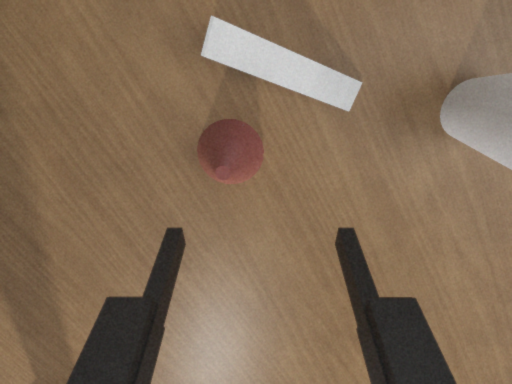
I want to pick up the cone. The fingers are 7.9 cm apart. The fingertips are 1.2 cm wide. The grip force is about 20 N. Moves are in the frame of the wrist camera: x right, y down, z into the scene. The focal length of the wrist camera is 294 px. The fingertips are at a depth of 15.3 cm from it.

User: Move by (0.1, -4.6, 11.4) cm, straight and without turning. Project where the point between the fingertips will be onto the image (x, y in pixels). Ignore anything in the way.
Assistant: (259, 166)

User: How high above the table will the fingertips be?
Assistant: -0.2 cm

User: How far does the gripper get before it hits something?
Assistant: About 9.0 cm

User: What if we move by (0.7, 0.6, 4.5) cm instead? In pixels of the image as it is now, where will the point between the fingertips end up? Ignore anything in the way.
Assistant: (268, 235)

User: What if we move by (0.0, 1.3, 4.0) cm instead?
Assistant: (259, 246)

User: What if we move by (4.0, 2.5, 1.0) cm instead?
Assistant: (332, 278)

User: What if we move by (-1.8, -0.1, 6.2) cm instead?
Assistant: (234, 221)
